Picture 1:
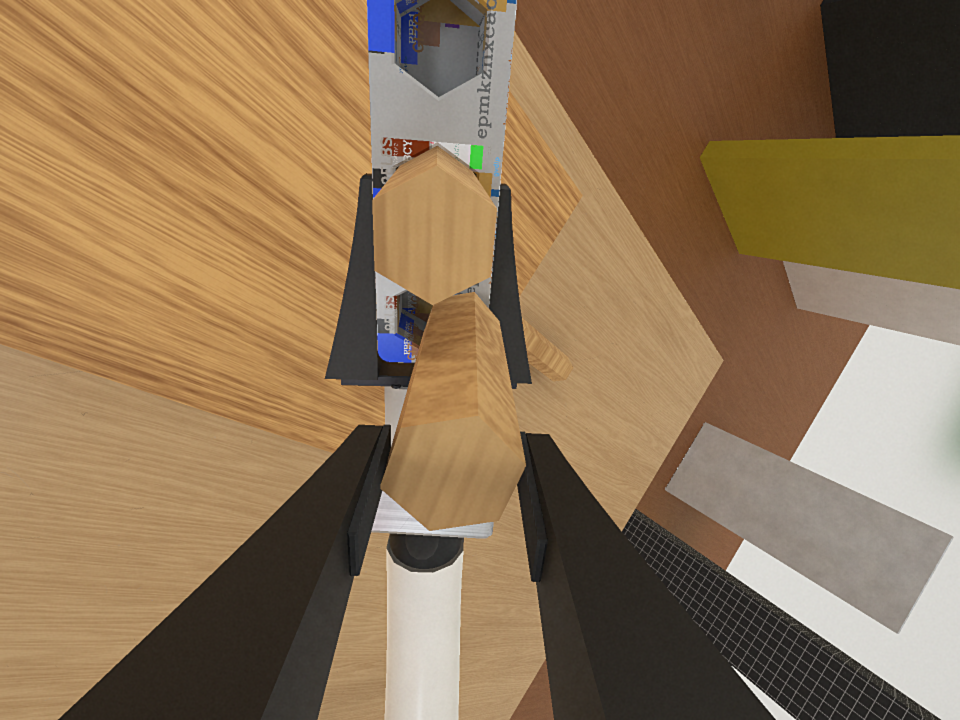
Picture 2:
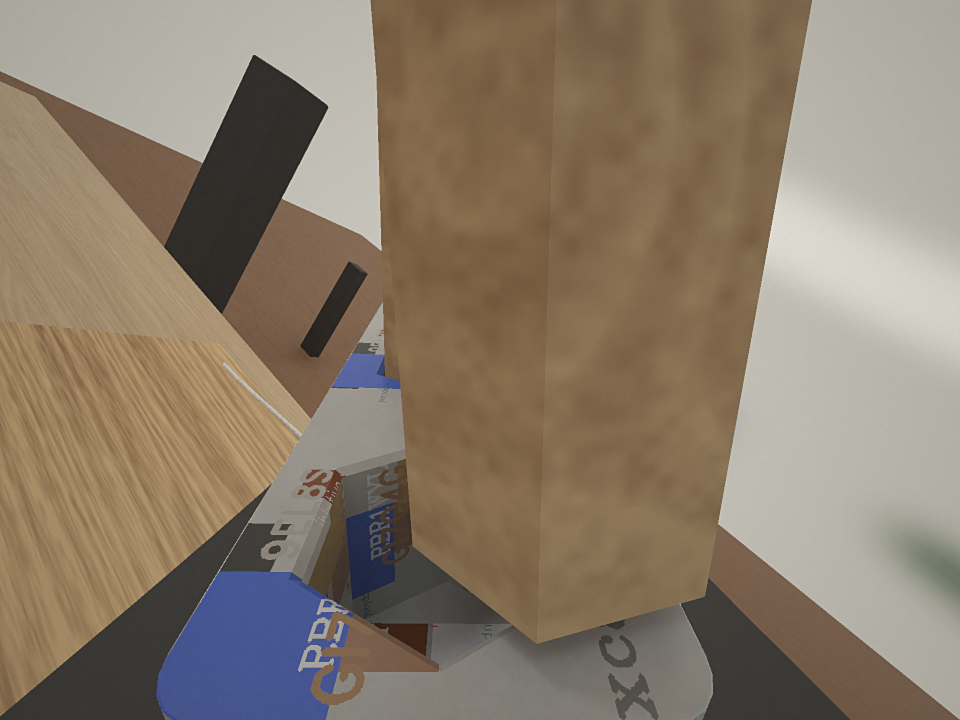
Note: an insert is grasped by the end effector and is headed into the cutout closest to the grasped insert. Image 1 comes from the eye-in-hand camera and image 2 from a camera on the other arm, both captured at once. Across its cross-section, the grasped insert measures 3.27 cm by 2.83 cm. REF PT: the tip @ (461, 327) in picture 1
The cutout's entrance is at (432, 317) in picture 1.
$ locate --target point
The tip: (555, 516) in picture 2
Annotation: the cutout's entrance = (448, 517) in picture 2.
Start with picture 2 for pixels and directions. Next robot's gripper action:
Swing the insert's tail end 5° right and 4° closer to the camera, pivoting on its tip. Roll it 16° counterclockwise, as seen from its tail end. Shift the insert 12.6 mm left and 1.0 mm farther from the camera. Then push it straight in.
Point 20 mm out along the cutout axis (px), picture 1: (431, 337)
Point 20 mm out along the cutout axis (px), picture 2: (453, 366)
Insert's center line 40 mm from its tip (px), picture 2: (572, 128)
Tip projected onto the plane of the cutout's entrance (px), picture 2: (552, 536)
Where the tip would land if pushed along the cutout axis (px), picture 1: (460, 324)
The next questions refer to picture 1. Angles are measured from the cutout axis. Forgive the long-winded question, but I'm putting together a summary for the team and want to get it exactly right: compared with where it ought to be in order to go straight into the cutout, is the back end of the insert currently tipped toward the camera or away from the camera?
Toward
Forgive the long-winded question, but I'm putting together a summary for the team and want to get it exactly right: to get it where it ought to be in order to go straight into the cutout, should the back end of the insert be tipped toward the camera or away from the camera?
Away
